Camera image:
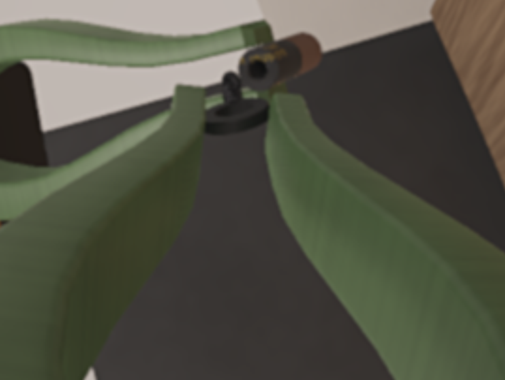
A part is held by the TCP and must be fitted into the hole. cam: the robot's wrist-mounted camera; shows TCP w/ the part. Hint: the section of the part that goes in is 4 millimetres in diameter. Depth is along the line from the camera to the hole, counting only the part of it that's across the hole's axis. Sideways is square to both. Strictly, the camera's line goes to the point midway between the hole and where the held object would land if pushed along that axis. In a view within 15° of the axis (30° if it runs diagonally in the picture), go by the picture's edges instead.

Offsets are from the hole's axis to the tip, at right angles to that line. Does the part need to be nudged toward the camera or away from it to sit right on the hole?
Toward it
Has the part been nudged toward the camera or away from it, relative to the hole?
Away from it
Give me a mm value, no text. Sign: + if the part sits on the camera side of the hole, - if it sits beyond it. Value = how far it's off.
-5.1
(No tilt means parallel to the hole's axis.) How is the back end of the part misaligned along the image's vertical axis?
Tilted down
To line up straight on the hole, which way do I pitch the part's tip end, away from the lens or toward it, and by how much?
Toward the lens, 21.8°
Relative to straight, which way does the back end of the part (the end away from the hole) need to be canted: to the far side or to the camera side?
Far side
